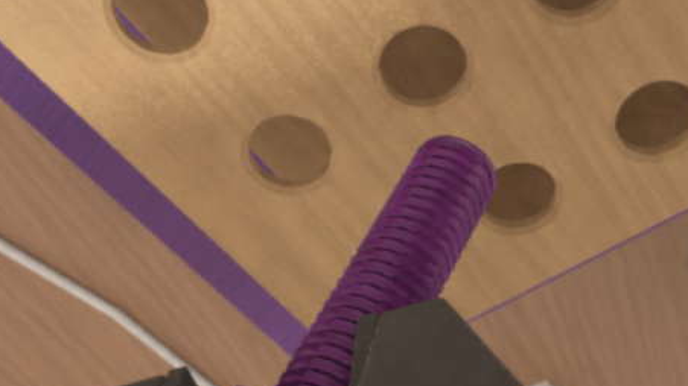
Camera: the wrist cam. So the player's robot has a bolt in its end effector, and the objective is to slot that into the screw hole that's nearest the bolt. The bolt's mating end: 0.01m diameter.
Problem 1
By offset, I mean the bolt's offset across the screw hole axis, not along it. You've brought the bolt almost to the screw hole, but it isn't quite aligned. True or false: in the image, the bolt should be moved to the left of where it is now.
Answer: True

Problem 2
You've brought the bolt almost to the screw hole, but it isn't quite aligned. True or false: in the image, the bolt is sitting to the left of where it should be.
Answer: False

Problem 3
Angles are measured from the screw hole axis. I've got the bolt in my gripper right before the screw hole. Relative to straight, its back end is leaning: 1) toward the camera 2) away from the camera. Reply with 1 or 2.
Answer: 2

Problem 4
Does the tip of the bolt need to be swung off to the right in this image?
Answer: No.

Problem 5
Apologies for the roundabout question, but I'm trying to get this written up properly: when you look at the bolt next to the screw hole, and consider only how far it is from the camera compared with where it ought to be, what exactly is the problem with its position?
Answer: It's too far from the camera
